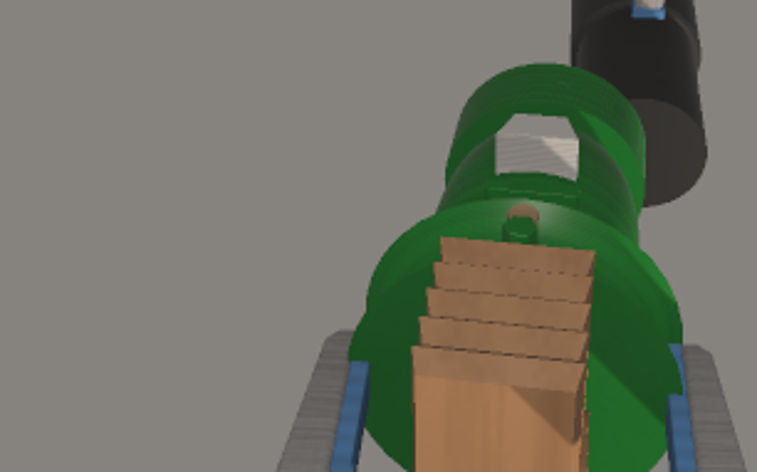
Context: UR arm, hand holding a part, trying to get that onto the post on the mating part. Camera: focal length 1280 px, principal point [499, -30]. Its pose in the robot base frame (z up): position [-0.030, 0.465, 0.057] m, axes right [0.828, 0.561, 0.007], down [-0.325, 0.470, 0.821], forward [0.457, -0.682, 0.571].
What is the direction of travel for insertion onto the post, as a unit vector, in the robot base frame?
[0.61, -0.78, 0.14]
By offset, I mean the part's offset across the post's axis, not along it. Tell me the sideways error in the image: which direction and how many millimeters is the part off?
Left, 14.0 mm
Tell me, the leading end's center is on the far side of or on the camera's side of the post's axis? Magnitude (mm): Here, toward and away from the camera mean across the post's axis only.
camera's side, 4.9 mm
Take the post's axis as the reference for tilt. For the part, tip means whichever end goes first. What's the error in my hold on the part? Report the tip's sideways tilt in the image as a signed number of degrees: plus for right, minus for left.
3°
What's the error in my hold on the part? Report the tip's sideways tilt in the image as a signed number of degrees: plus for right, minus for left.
3°
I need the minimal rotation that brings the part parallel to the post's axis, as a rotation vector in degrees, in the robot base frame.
[0, 0, -3]
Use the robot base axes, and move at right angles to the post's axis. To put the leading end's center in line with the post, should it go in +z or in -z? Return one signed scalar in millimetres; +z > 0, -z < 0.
+4.3
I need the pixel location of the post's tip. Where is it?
[641, 154]
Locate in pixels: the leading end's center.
[550, 144]
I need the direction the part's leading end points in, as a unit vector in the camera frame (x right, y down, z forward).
[0.12, -0.44, 0.89]
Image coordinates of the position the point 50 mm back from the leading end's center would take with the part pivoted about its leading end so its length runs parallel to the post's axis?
[537, 383]
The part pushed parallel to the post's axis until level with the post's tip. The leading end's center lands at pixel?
[551, 127]
